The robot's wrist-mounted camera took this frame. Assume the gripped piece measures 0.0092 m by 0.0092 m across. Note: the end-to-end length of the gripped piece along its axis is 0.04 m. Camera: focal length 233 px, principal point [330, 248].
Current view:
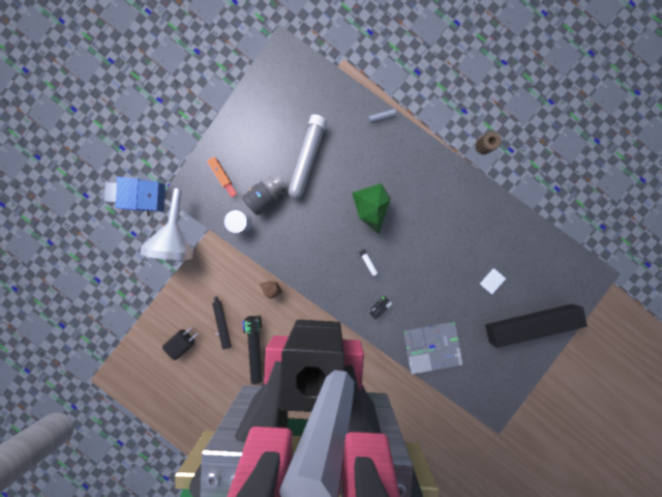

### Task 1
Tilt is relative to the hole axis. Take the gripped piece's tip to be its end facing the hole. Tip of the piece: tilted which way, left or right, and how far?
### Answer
10° to the right

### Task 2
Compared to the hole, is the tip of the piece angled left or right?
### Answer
Right.

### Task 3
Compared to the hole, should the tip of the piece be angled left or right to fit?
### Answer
Left.

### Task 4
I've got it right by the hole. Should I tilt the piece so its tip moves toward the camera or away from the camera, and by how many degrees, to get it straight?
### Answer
Tip toward the camera, 7°

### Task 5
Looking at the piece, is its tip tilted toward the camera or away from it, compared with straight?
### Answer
away

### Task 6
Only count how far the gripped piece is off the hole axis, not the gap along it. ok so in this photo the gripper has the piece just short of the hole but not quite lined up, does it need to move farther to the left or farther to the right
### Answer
farther to the left

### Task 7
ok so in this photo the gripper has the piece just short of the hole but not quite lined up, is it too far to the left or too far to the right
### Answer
too far to the right
